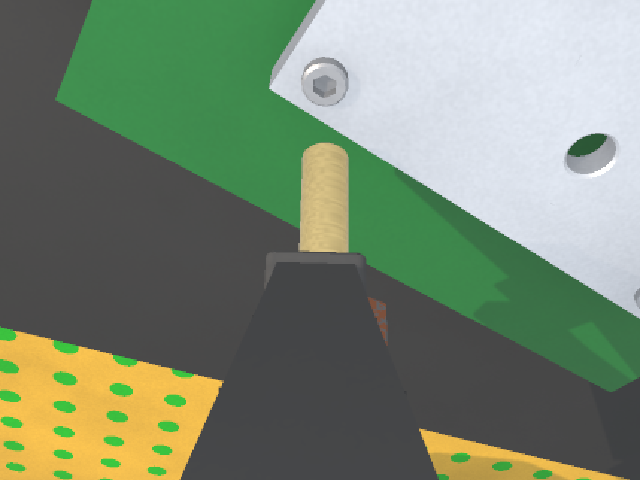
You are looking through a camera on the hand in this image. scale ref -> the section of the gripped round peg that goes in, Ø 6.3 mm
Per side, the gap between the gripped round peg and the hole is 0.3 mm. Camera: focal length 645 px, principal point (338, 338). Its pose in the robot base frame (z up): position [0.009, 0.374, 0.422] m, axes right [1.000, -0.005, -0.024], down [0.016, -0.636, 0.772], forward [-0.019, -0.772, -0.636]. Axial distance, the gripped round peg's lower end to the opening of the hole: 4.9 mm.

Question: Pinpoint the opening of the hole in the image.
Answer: (591, 156)
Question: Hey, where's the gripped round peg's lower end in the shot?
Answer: (325, 153)
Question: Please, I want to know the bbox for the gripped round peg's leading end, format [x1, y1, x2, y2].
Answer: [308, 142, 342, 164]
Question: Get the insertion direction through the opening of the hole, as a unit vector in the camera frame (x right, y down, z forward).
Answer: [0.02, -0.77, 0.64]
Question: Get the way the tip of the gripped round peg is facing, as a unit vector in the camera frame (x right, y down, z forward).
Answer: [0.01, -0.92, 0.39]
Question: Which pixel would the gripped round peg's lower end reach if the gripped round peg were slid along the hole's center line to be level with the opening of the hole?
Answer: (326, 133)
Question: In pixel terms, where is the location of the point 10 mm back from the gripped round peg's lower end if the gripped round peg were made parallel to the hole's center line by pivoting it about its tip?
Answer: (322, 199)
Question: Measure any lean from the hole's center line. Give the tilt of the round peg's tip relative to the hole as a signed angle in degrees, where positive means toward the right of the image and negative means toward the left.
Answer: +3.5°
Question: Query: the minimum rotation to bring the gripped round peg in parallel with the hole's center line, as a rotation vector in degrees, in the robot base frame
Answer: [-16, -1, 0]
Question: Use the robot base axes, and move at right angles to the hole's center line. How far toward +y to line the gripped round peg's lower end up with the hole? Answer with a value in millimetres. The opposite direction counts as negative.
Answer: -3.4
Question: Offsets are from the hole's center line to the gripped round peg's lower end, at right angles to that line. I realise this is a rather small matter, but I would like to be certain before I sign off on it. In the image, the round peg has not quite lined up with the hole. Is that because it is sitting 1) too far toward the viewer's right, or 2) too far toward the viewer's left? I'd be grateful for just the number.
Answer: 2
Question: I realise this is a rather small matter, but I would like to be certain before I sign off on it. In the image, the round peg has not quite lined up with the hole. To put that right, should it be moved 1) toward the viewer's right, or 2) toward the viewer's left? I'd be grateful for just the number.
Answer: 1
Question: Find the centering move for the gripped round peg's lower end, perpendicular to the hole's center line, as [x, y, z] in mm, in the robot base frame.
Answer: [38.5, -3.4, 0.0]
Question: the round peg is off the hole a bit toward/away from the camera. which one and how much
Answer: toward, 13.7 mm
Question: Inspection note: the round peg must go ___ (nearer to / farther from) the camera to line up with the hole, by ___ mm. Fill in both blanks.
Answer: Farther from, 13.7 mm
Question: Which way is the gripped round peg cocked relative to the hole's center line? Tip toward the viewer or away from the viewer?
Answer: toward
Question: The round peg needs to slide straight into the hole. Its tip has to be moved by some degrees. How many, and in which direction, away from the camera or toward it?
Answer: 15.9 degrees, away from the camera.
